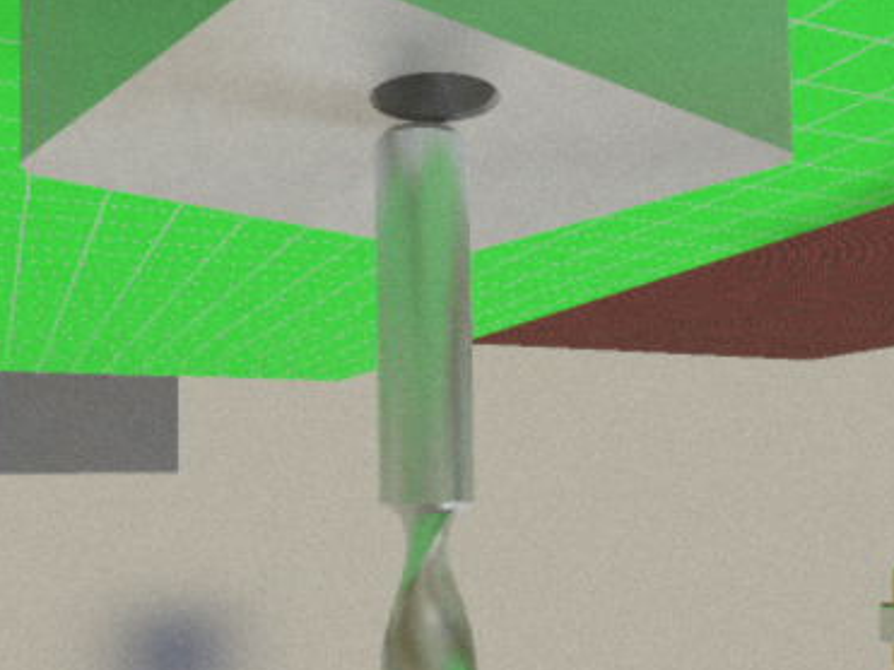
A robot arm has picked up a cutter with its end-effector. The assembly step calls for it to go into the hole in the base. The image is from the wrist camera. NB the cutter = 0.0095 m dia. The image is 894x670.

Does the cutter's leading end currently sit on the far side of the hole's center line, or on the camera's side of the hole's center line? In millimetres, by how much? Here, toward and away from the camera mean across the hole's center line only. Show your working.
Leading end at [421, 135], hole at [434, 99]
Gap along the axis ≈ 2.1 mm
Pushed straight in, it lands at [420, 115]
Its miss has a component of 16.1 px away from the camera
Scale that way ≈ 3.87 px/mm
Offset = 16.1 / 3.87 = 4.2 mm
=> 4.2 mm to the far side

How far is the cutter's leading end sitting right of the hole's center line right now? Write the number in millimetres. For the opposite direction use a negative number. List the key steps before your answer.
Leading end at [421, 135], hole at [434, 99]
Gap along the axis ≈ 2.1 mm
Pushed straight in, it lands at [420, 115]
Its miss has a component of 14.4 px left
Scale that way ≈ 10.21 px/mm
Offset = 14.4 / 10.21 = 1.4 mm
=> -1.4
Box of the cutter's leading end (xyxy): [383, 121, 459, 148]
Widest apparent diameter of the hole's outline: 120 px
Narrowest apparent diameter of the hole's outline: 47 px
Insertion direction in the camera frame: [-0.02, -1.00, 0.04]
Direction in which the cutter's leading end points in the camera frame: [-0.02, -1.00, 0.04]
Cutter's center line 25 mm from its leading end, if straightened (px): [424, 385]
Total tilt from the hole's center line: 0 deg
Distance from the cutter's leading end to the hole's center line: 4.4 mm
